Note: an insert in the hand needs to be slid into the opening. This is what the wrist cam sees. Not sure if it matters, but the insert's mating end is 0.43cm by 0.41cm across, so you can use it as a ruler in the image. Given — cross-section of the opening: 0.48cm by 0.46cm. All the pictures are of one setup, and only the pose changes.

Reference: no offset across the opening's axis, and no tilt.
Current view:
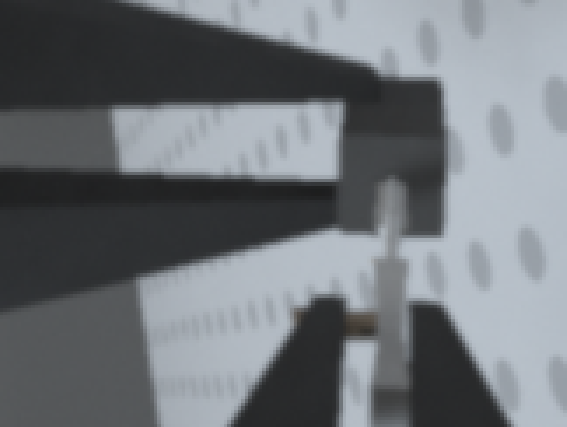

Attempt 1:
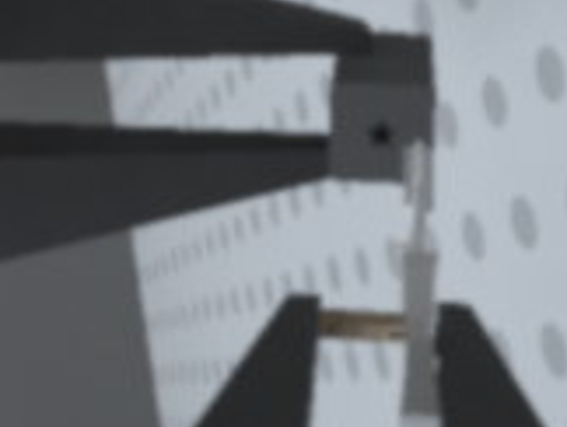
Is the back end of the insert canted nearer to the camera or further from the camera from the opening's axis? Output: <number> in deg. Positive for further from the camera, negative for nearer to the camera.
+10.1
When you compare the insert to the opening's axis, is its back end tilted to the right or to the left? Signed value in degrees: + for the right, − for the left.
-0.9
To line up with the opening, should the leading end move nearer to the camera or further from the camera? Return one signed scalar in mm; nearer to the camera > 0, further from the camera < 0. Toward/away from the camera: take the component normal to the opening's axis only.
-0.7
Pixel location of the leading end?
(418,151)
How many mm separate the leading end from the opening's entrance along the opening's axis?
7.3 mm

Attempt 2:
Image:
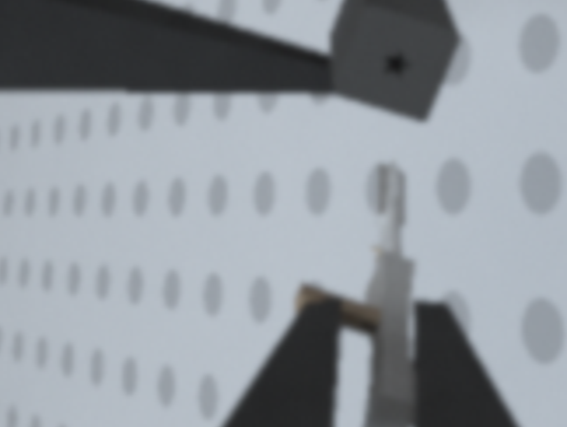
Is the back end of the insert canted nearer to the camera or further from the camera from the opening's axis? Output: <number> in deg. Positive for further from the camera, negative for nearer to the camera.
+2.4
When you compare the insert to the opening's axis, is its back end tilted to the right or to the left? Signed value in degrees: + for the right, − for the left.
-5.4
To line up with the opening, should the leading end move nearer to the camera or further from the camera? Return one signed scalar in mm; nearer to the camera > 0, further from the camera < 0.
+9.2
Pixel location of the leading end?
(389,170)
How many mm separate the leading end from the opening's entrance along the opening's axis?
17.2 mm

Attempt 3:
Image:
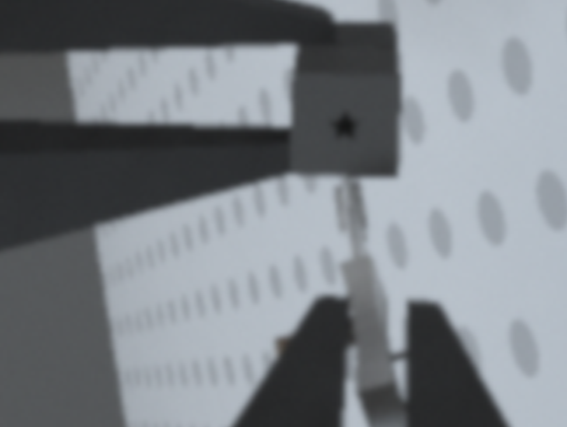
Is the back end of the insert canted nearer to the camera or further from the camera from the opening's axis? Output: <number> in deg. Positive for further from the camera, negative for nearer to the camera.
-0.2
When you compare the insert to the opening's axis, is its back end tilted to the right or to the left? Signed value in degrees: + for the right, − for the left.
+4.8
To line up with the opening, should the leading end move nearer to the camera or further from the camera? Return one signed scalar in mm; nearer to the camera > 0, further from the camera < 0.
+9.7
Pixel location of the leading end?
(347,187)
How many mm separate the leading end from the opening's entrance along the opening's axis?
0.3 mm

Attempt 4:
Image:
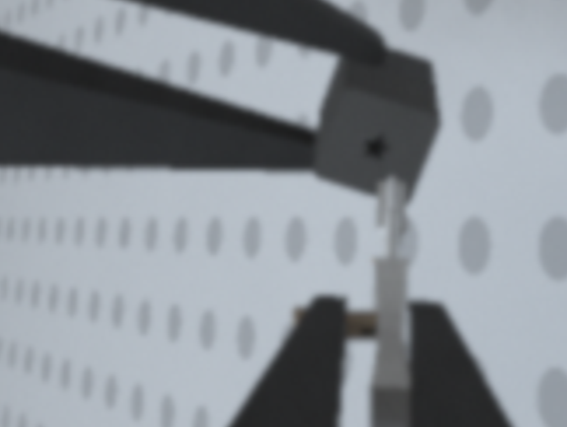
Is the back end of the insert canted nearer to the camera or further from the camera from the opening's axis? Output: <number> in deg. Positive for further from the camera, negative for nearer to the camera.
-0.6
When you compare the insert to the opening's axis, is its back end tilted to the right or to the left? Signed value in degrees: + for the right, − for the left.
-1.5
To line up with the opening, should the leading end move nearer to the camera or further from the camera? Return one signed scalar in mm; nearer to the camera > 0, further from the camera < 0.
+1.5
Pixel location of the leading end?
(392,187)
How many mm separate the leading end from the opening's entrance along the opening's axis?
10.1 mm

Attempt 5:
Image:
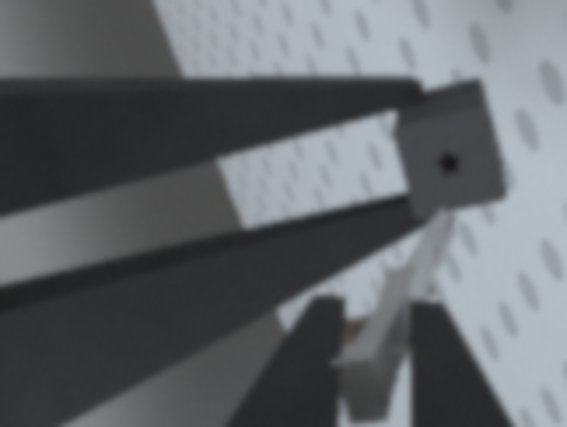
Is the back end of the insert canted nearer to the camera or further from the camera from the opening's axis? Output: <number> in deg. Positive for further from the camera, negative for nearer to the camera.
+1.9
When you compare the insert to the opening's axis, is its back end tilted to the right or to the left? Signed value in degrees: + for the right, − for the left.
-9.3
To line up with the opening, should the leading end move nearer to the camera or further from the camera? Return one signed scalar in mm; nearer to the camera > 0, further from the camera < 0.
+1.3
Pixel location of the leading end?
(445,221)
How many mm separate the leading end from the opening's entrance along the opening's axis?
26.1 mm

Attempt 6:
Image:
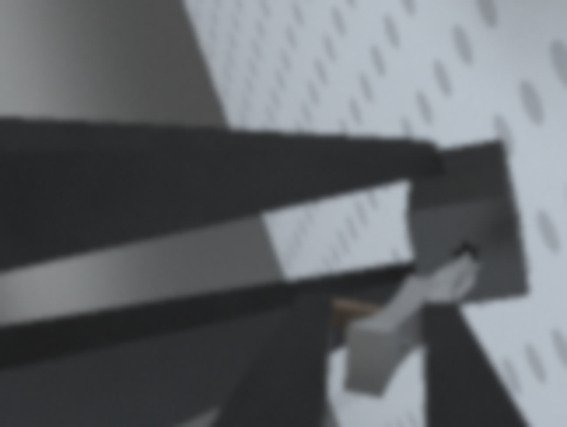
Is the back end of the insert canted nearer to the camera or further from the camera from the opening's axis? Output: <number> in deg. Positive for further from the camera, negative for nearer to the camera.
-16.1
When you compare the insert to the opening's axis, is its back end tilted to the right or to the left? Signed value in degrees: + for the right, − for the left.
-12.1
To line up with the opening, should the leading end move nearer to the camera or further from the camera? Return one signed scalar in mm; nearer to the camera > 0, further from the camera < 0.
0.0
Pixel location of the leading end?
(467,267)
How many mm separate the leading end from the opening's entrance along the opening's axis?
4.1 mm

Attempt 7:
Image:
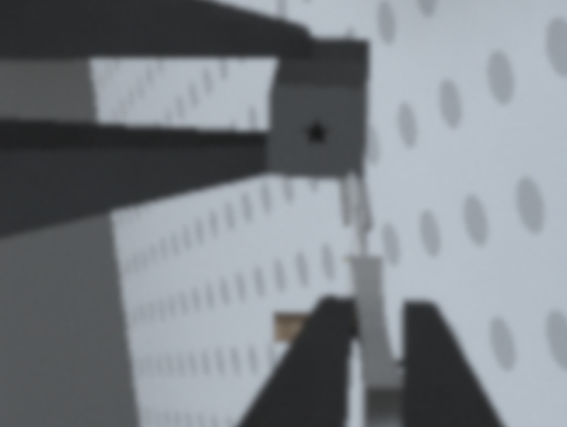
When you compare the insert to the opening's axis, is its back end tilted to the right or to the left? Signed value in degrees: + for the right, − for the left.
+5.7
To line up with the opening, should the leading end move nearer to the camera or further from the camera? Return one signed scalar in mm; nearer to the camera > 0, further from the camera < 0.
-0.8
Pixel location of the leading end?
(352,184)
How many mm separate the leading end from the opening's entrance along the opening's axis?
17.9 mm
